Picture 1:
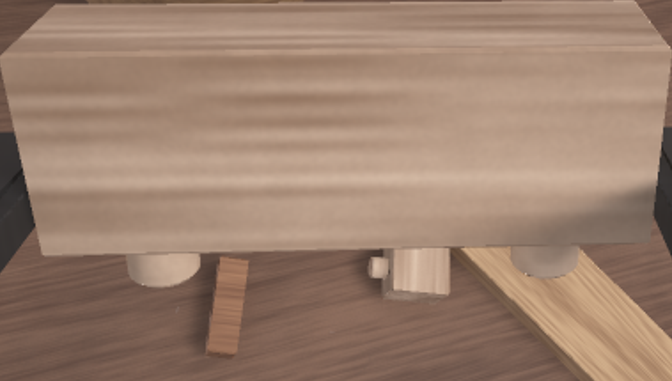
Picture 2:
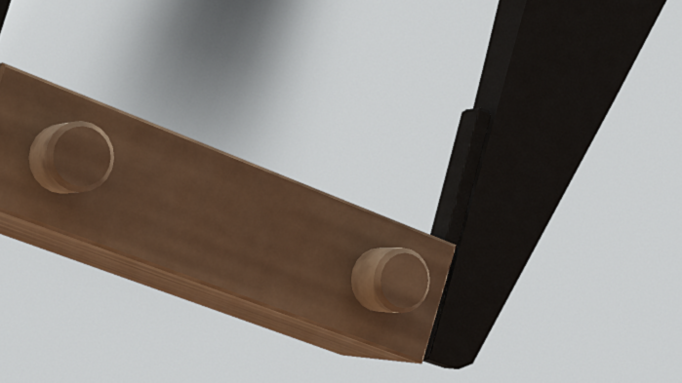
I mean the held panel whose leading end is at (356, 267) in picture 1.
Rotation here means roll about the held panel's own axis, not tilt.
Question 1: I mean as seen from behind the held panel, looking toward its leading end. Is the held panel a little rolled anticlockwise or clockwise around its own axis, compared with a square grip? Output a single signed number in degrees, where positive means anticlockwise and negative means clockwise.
+2

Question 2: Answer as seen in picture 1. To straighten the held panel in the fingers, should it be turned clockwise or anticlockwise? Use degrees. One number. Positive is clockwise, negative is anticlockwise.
+2

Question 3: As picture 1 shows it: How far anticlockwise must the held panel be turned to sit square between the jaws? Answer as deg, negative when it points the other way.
-2

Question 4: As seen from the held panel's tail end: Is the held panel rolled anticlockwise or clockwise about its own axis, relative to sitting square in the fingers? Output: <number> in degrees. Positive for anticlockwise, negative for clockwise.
+2
